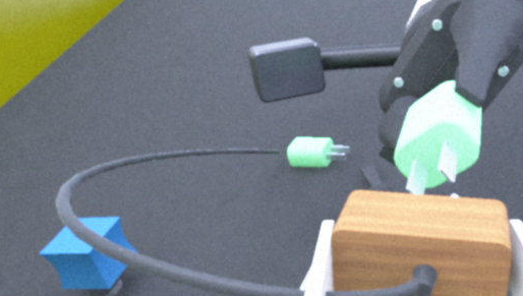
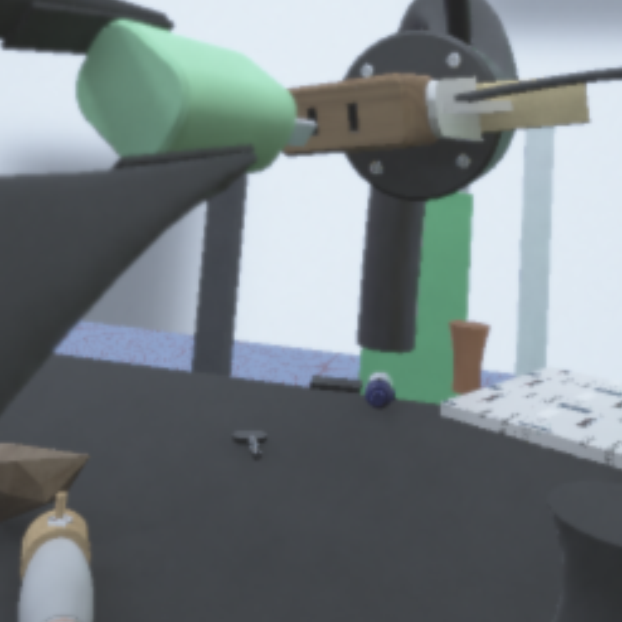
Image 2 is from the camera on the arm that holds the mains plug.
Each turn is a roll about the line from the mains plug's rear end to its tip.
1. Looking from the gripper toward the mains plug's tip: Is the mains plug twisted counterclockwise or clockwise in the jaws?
counterclockwise
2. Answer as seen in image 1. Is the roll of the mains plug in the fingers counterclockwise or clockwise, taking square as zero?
clockwise
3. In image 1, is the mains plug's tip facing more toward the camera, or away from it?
toward
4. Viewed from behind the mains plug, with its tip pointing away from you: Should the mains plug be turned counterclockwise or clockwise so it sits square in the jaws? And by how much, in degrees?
clockwise, 18°
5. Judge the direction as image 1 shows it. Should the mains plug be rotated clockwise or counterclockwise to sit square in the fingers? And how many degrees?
counterclockwise, 18°
